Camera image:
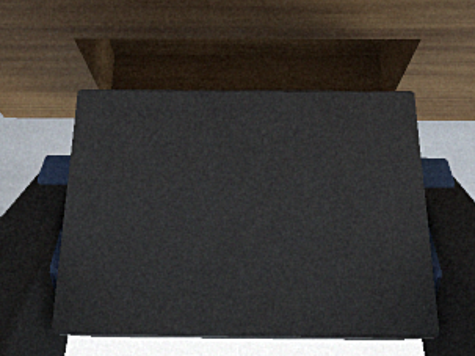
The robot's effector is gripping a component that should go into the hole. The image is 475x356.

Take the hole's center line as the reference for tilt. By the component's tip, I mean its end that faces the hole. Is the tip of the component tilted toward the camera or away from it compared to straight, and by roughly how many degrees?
Toward the camera, 3°
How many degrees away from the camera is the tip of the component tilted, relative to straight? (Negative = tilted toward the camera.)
-3°
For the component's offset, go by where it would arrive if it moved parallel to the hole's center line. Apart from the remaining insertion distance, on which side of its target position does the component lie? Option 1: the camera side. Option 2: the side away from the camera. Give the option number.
1
